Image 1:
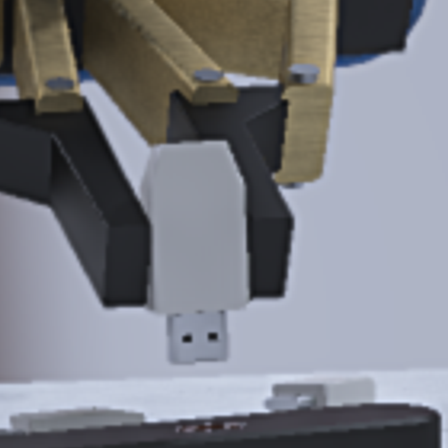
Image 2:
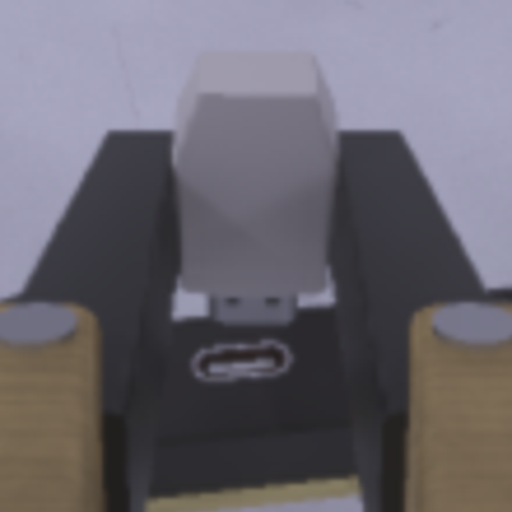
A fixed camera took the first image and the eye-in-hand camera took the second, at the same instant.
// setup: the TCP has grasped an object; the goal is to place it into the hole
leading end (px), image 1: [198, 361]
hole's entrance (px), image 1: [210, 427]
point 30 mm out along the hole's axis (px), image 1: [203, 208]
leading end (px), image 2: [252, 313]
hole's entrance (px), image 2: [241, 361]
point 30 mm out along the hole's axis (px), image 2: [241, 140]
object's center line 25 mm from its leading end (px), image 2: [256, 118]
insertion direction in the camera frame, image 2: [0.00, 0.71, 0.70]
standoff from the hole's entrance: 9 mm
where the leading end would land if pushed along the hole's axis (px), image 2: [252, 371]
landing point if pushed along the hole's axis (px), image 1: [200, 426]

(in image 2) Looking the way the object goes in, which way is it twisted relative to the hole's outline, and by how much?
Clockwise, 7°

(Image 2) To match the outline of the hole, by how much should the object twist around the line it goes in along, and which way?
Anticlockwise, 7°.

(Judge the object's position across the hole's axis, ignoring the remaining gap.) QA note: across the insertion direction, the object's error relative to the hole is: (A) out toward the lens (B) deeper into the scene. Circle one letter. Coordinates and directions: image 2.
A

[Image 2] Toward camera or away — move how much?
1 mm away from the camera.

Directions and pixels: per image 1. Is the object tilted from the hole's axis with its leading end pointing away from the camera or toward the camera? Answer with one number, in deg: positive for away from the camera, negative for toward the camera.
-1
